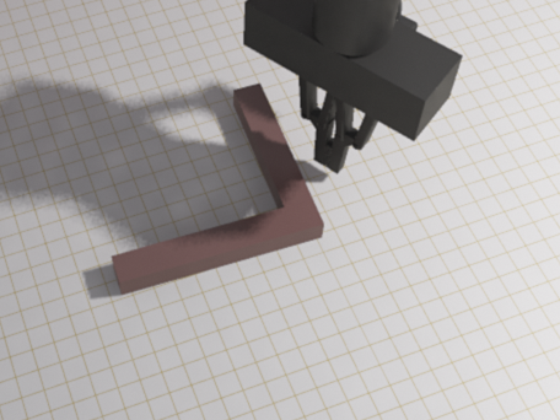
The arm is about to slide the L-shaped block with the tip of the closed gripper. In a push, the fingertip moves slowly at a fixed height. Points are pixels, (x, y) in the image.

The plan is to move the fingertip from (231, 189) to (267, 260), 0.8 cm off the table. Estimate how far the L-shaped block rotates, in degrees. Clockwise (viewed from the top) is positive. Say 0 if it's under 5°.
0
